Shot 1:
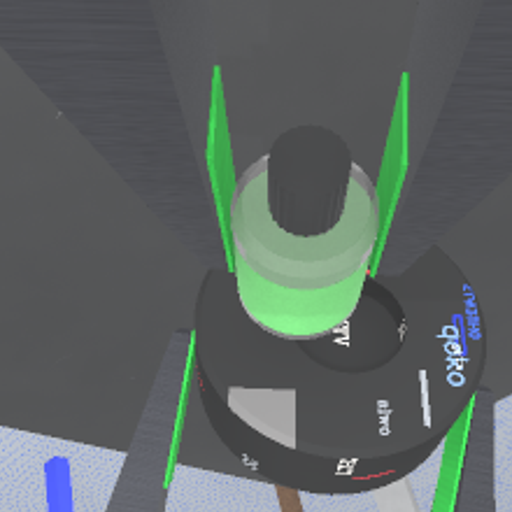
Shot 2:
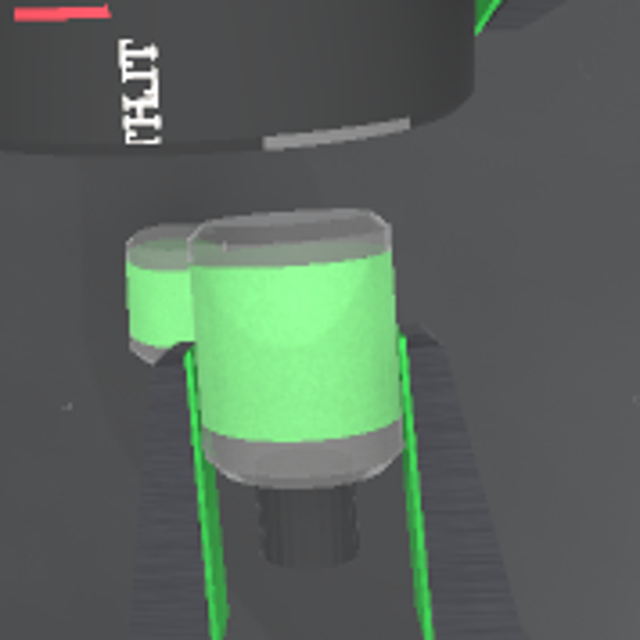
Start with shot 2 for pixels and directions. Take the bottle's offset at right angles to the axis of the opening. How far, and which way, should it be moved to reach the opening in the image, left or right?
12.8 mm left
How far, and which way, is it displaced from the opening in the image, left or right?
12.8 mm right
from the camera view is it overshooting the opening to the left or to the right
to the right
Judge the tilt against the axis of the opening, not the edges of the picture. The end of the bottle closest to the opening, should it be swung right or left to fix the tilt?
It should be swung right.
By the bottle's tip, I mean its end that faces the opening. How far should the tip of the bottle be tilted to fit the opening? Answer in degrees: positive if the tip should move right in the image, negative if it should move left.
+2°
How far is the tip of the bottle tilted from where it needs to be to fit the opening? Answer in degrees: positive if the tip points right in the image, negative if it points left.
-2°
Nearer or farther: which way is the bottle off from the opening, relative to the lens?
Nearer
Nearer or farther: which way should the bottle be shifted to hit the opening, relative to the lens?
Farther
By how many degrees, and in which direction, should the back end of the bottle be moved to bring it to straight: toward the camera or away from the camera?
10°, away from the camera
